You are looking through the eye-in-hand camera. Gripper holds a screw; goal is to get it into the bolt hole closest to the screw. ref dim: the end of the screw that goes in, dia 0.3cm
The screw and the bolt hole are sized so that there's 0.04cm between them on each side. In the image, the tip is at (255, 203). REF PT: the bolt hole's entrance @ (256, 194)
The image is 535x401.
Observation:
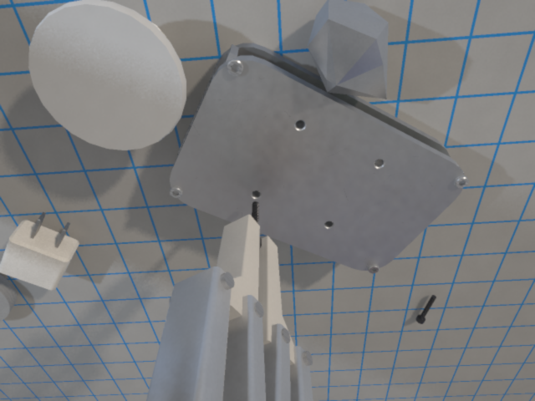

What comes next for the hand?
It's lined up and straight, so slide it straight in.
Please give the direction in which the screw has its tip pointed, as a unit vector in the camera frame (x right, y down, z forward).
[0.00, -0.60, 0.80]
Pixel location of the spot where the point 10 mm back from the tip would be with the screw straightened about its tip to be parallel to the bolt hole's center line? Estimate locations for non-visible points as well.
(255, 218)
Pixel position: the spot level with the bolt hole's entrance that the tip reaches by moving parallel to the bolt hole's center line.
(255, 195)
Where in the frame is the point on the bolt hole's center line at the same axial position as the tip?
(255, 203)
